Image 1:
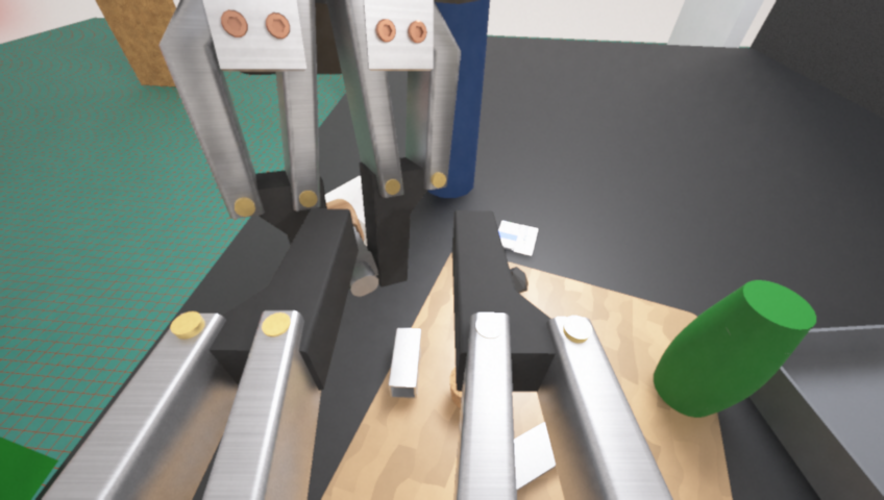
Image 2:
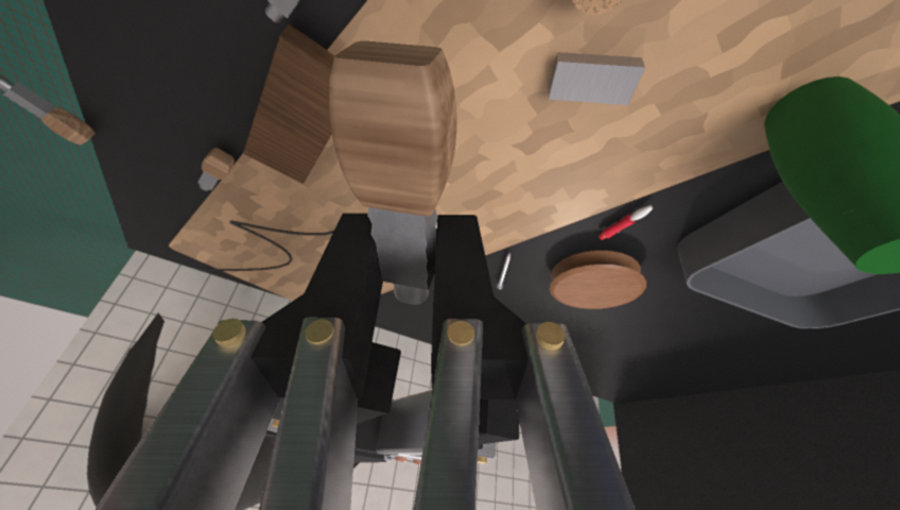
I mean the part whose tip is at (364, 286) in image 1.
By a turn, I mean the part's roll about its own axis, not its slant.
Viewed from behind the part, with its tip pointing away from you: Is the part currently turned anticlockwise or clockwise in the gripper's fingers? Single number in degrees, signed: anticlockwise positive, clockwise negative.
-13
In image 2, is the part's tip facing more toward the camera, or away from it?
Away
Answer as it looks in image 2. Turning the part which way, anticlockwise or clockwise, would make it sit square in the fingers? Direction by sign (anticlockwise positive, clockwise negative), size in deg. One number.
+13
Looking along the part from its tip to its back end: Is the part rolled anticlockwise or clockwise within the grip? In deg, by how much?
Anticlockwise, 13 degrees
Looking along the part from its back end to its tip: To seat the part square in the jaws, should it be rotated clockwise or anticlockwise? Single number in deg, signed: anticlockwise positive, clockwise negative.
+13
